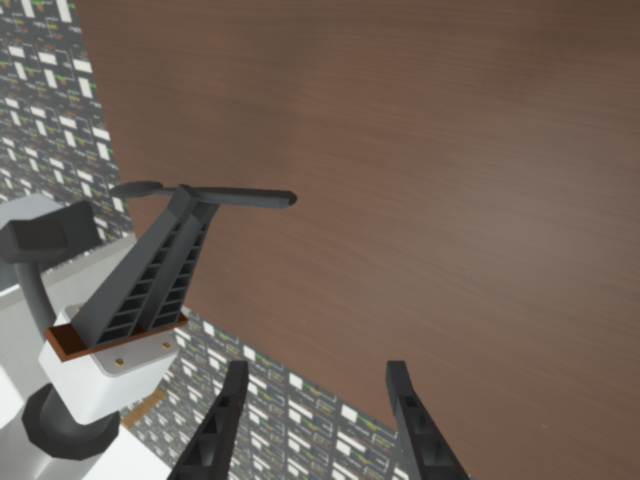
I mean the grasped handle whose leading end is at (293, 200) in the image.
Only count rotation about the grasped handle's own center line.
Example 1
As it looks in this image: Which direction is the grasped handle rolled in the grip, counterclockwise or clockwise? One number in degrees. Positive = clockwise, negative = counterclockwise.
-25.8
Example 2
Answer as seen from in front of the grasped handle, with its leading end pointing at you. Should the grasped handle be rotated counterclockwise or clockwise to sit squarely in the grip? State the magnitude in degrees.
Clockwise, 25.8°
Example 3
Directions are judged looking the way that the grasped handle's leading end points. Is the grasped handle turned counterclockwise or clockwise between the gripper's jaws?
Clockwise
